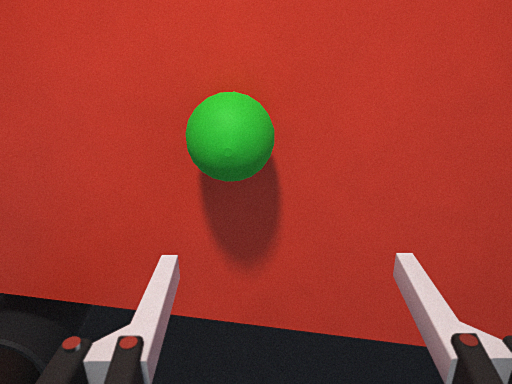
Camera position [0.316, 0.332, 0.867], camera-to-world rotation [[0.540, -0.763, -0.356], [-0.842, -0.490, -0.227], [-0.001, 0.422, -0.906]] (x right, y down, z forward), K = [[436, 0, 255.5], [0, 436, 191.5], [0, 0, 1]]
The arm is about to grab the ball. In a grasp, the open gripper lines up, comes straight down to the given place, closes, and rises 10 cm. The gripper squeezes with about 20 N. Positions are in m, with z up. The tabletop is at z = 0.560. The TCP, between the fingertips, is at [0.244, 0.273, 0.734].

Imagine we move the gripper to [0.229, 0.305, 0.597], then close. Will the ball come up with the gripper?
Yes

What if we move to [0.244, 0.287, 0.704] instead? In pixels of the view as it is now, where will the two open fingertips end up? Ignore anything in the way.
[160, 210] and [347, 208]

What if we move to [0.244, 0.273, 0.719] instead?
[185, 245] and [383, 243]

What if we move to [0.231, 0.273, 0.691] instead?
[180, 233] and [350, 231]

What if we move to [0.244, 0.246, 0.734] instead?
[240, 298] and [448, 296]
